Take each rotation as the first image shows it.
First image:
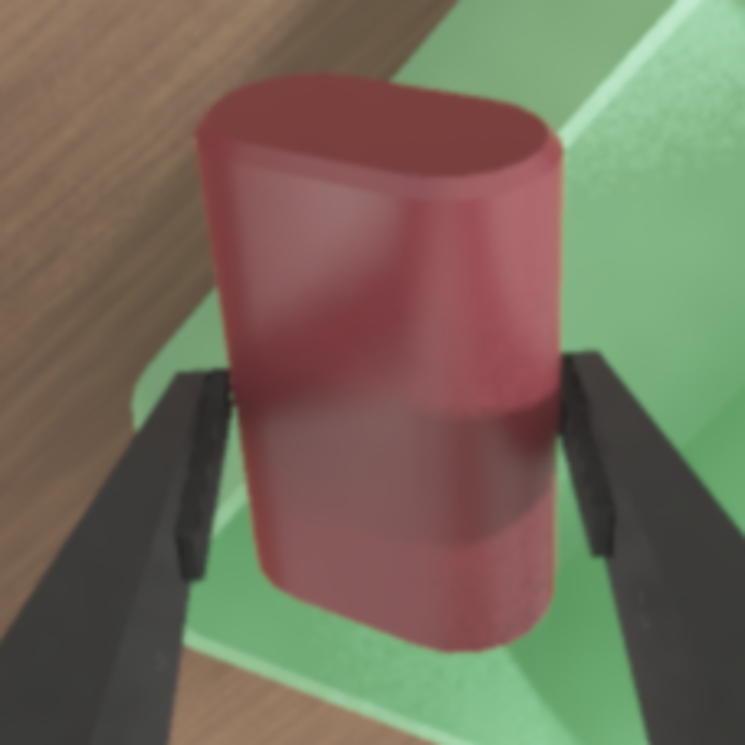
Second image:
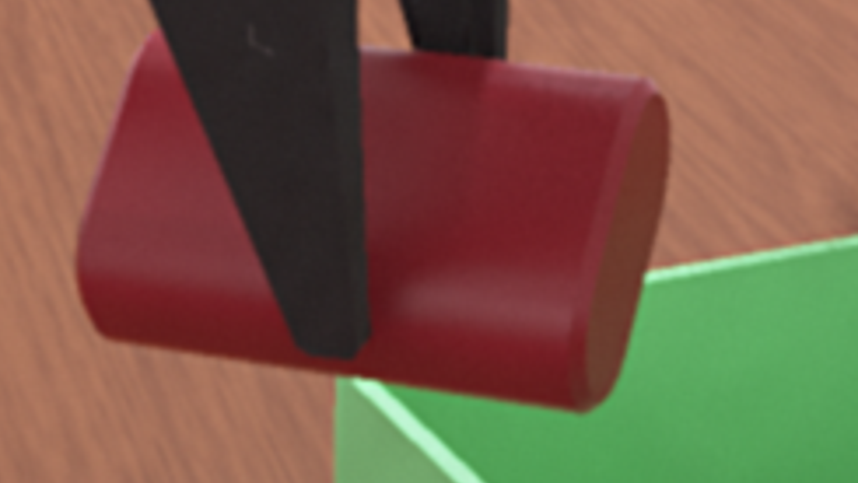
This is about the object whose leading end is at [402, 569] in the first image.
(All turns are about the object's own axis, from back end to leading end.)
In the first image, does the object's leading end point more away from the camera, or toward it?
Away

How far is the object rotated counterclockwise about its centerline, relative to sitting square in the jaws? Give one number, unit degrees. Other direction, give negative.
-31
